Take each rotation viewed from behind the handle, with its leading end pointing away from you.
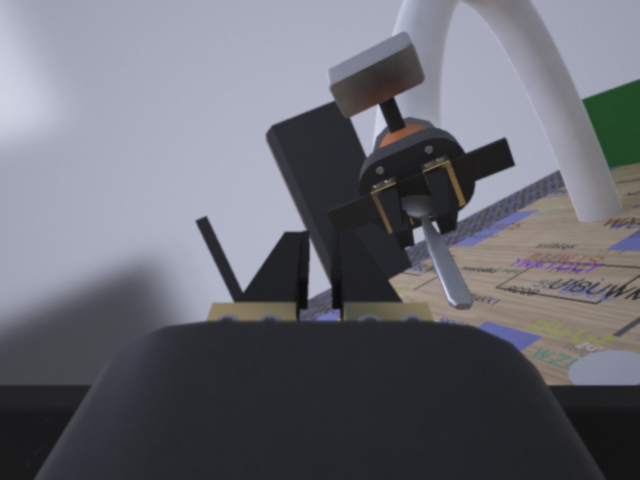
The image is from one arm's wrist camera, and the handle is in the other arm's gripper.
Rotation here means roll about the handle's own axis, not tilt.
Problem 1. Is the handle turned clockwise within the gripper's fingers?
No
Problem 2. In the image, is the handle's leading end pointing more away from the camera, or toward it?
Toward
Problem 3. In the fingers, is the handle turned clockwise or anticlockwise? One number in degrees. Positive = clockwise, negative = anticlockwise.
-19
